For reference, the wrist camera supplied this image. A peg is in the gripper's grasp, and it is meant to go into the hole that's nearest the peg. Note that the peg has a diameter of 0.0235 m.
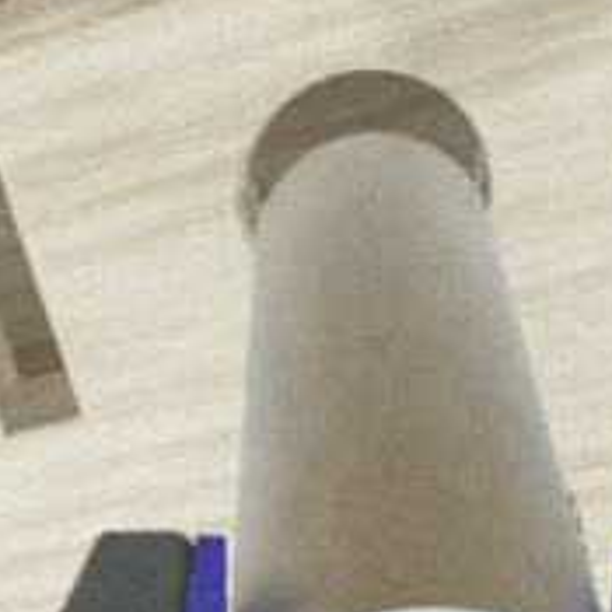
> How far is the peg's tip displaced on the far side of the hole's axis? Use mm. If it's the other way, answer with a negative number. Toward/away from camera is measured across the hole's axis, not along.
1.1
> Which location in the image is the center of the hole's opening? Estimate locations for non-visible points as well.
[367, 195]
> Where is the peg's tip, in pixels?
[372, 243]
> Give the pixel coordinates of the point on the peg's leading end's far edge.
[382, 334]
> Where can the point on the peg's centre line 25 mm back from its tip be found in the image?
[381, 332]
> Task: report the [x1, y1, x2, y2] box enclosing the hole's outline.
[245, 71, 492, 311]
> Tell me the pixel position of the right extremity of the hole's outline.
[492, 179]
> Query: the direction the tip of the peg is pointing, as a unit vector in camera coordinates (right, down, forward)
[0.05, -0.45, 0.89]
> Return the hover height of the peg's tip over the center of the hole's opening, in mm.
13.1
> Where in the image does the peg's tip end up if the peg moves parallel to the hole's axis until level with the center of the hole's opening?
[368, 205]
